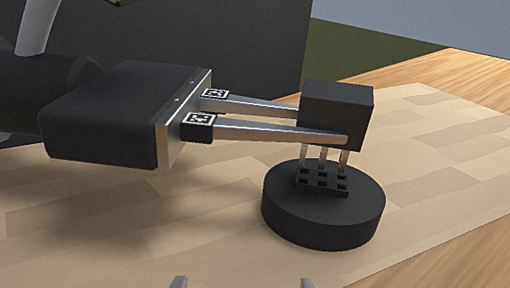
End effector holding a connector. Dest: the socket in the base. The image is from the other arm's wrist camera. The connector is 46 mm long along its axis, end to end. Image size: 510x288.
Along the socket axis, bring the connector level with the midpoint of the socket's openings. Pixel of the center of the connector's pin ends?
(318, 177)
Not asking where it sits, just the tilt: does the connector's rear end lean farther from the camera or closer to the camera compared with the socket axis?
Closer
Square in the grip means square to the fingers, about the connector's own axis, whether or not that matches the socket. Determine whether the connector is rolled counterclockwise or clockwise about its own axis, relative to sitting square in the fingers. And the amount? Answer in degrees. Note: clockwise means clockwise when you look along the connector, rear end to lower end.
Clockwise, 6°
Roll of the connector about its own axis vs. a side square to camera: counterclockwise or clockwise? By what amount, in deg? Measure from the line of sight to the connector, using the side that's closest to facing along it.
Counterclockwise, 2°
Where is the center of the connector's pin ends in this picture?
(321, 162)
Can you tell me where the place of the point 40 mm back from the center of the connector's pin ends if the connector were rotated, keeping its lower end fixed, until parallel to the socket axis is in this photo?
(335, 98)
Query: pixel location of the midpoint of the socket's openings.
(322, 178)
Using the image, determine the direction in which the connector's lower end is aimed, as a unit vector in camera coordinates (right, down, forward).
[-0.03, 0.73, 0.68]
